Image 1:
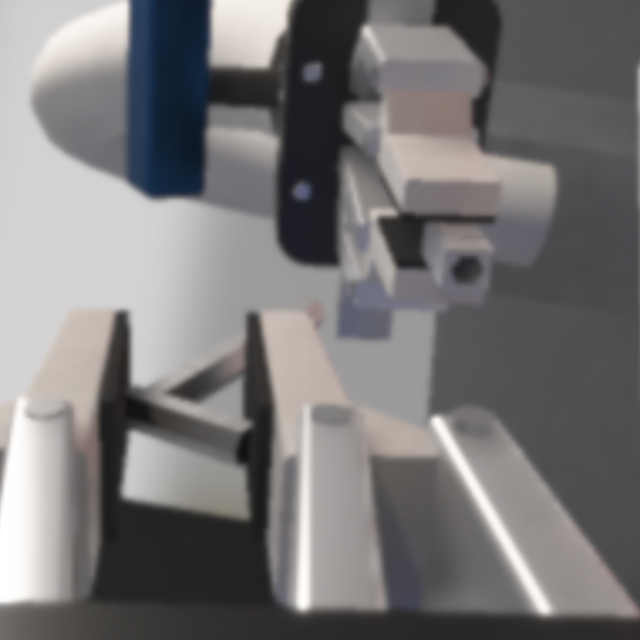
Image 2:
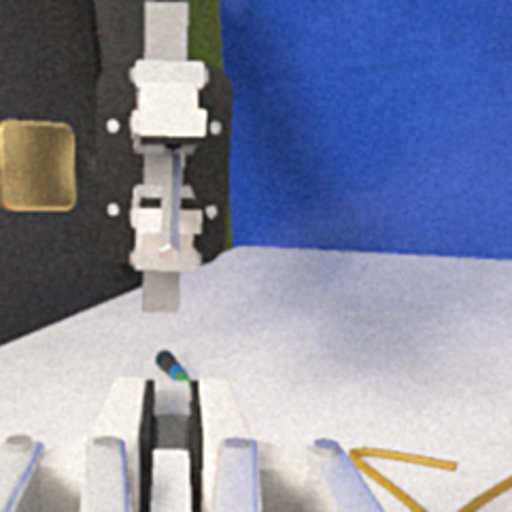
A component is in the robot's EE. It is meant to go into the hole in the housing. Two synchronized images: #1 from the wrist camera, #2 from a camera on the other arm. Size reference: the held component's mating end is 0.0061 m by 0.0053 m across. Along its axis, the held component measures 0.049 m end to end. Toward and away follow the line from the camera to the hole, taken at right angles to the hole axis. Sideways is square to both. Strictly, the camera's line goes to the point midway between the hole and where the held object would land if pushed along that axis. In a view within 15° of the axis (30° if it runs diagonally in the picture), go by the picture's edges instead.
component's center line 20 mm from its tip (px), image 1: [248, 350]
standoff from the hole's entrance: 28 mm
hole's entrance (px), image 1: [467, 270]
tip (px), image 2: [169, 254]
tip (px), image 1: [311, 311]
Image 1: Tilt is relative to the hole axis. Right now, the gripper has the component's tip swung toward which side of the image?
Right
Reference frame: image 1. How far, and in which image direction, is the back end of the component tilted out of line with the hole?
29° to the left
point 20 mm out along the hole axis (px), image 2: [172, 372]
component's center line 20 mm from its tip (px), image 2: [170, 208]
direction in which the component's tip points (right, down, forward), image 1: [0.60, -0.36, 0.72]
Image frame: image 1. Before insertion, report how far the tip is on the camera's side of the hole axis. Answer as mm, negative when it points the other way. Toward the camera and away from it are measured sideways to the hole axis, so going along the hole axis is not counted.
15
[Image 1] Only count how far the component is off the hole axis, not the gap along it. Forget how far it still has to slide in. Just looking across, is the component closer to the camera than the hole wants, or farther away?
closer
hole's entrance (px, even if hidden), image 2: [172, 397]
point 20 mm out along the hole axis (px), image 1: [489, 308]
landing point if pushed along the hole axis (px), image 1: [301, 257]
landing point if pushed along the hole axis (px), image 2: [168, 273]
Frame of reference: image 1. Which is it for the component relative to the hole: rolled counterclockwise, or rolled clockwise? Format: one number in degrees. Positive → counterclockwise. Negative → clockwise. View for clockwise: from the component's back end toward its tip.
1
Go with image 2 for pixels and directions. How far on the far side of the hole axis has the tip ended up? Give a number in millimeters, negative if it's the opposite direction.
-31
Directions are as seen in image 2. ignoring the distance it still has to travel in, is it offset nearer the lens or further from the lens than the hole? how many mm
nearer the lens, 31 mm
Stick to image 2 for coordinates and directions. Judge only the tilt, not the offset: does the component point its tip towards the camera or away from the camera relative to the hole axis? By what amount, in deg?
33° away
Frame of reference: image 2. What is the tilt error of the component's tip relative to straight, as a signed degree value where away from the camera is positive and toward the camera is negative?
+33°
